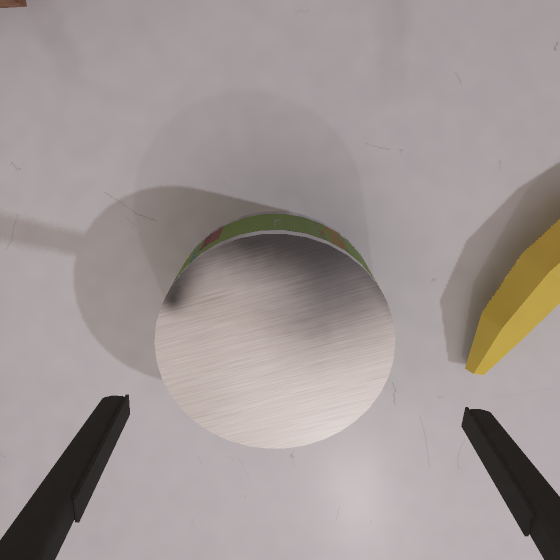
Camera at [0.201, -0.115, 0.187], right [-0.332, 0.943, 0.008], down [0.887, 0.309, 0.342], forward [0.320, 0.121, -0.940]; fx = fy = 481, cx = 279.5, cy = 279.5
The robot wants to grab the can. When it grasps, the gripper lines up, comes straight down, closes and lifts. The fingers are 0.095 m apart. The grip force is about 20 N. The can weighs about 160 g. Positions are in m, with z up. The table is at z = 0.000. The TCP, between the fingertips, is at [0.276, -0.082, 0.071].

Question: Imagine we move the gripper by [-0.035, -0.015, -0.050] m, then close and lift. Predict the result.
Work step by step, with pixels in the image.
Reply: Open fingertips: [151, 230] and [419, 242]
Their height above the table: 0.021 m
Way in: clear.
The fingers overlap it by 0.014 m from their tips.
They only catch its edge, so the first finger pushes it aside.
Answer: A finger catches its edge, and pushes it aside.

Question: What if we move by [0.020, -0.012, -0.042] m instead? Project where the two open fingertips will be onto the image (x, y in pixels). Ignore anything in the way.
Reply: [117, 374] and [369, 383]

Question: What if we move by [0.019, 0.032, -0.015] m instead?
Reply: [222, 452] and [505, 462]

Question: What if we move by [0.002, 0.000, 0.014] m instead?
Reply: [112, 442] and [478, 454]

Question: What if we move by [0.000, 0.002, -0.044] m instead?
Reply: [168, 335] and [424, 345]

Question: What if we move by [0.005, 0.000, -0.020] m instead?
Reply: [143, 381] and [433, 392]

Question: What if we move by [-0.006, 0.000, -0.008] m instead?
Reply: [142, 372] and [462, 384]

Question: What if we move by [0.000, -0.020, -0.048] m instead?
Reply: [114, 314] and [369, 324]
